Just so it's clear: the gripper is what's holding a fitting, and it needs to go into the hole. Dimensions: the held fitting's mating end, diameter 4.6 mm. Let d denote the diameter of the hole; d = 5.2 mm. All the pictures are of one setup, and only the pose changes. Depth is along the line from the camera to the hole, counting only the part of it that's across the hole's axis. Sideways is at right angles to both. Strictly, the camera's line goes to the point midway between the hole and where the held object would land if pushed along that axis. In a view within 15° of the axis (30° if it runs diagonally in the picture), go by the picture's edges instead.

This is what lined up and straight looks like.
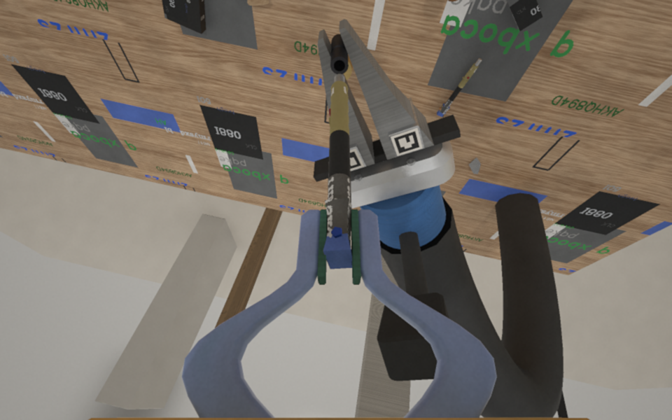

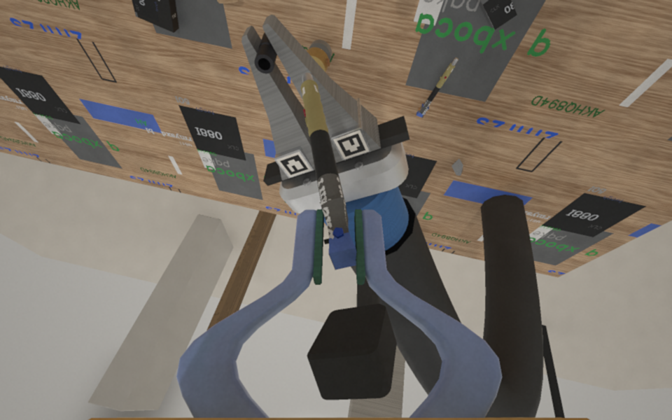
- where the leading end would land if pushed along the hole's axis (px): (307, 72)

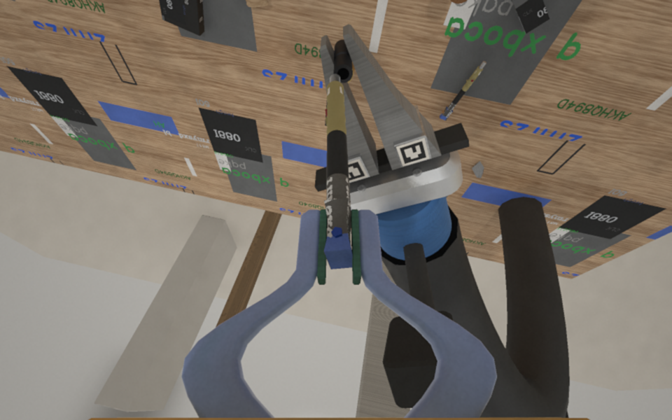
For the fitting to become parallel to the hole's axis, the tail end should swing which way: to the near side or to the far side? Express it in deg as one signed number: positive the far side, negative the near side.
0
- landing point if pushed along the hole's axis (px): (334, 78)

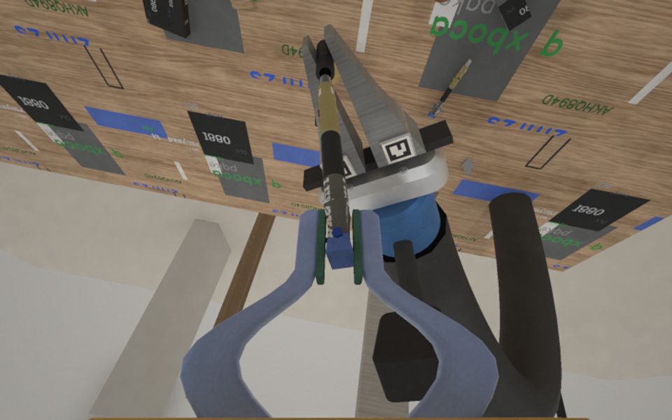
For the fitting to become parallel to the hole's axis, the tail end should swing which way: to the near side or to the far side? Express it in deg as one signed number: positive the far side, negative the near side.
0
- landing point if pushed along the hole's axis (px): (325, 77)

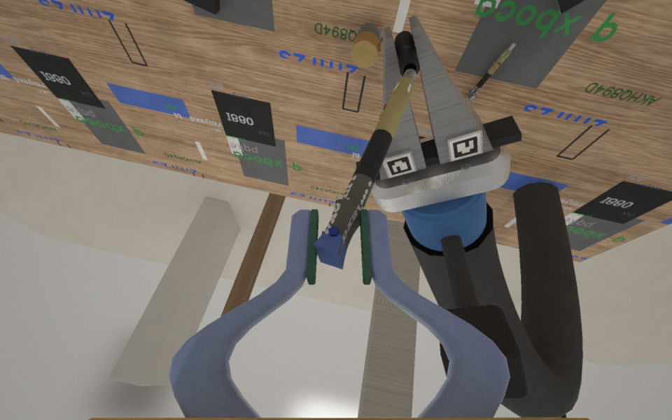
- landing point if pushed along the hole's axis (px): (409, 69)
